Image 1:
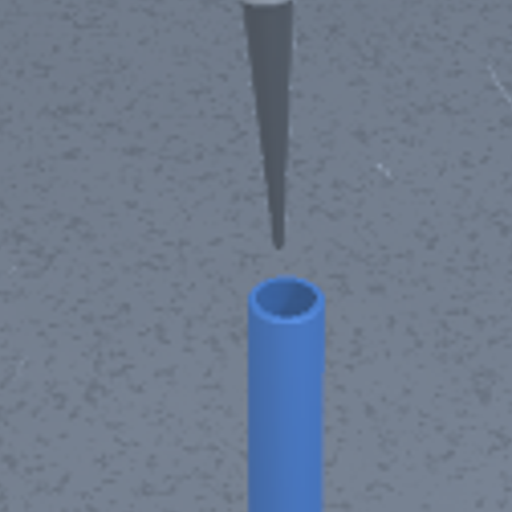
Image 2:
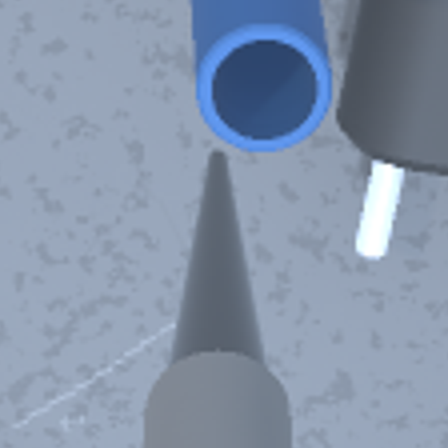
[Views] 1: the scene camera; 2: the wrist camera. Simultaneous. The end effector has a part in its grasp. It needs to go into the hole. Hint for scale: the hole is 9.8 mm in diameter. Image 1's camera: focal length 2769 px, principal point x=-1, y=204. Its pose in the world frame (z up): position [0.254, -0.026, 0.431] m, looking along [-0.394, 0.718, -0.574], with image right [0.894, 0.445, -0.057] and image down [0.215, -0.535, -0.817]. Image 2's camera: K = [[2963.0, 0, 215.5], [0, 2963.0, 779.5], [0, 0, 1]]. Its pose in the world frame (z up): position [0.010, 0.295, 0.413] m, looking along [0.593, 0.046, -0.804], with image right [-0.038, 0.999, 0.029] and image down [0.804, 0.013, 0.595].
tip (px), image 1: x=278, y=245
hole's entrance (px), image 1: x=286, y=298
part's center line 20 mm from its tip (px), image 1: x=273, y=141
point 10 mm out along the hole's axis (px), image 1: x=286, y=248
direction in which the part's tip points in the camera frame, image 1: [0.10, 0.81, 0.58]
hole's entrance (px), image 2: x=264, y=90
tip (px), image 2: x=217, y=159
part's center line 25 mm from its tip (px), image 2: x=217, y=281
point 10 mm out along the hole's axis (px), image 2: x=269, y=136
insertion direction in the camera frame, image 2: [-0.03, -0.59, 0.80]
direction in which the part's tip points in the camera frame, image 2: [0.00, -0.57, 0.82]
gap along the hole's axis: 13.8 mm
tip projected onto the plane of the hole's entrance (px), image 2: x=213, y=94
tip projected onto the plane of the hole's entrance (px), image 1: x=278, y=315
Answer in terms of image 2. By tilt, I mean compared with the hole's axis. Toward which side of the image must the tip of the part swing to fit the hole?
Left
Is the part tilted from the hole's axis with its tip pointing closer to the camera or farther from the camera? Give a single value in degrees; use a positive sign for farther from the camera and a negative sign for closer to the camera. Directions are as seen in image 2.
1.8
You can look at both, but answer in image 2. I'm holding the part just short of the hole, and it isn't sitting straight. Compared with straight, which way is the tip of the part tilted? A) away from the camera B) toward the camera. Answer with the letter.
A
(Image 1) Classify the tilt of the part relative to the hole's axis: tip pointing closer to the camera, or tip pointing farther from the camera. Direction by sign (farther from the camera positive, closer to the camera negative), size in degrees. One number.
1.1
